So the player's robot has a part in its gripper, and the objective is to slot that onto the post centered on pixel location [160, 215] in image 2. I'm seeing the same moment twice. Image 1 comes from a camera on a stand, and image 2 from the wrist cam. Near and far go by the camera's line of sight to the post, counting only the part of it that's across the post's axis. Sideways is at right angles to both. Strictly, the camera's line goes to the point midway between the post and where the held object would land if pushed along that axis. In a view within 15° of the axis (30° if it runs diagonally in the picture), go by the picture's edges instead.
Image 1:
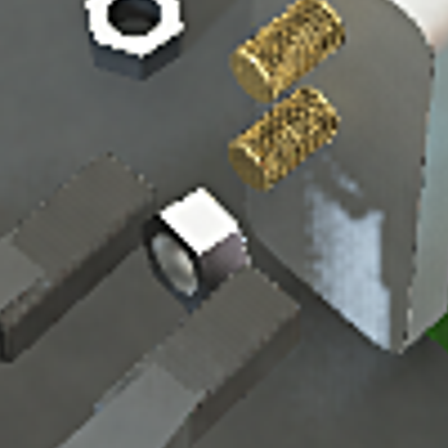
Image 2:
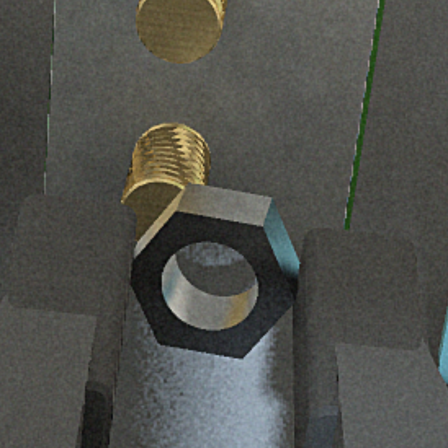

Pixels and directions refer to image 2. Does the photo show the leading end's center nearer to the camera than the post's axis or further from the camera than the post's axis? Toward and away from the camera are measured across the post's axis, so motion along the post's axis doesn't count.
Nearer
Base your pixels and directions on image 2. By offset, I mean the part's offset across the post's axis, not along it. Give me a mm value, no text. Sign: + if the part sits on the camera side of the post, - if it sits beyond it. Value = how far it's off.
3.4
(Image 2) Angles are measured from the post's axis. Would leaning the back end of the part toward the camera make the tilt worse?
Yes
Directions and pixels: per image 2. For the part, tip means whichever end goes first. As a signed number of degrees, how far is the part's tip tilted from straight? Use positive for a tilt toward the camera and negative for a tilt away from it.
-4°
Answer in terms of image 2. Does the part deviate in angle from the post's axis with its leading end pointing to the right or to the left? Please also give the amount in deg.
5° right
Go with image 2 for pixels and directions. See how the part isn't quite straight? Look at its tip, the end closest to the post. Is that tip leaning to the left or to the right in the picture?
Right
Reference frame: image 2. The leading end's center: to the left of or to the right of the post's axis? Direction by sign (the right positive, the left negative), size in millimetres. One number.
6.1
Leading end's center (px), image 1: (217, 237)
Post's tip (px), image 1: (247, 167)
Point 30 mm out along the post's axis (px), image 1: (74, 307)
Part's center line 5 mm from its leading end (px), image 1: (186, 256)
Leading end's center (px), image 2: (221, 254)
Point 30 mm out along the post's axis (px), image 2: (123, 388)
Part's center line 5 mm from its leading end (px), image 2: (212, 277)
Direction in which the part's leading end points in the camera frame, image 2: [0.08, -0.42, 0.91]
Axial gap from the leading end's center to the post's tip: 11.5 mm
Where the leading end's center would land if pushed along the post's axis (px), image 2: (229, 195)
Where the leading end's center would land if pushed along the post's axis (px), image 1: (282, 183)
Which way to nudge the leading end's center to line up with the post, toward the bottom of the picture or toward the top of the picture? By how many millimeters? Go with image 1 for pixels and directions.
4.4 mm up
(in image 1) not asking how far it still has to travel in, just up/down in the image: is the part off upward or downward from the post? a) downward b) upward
a
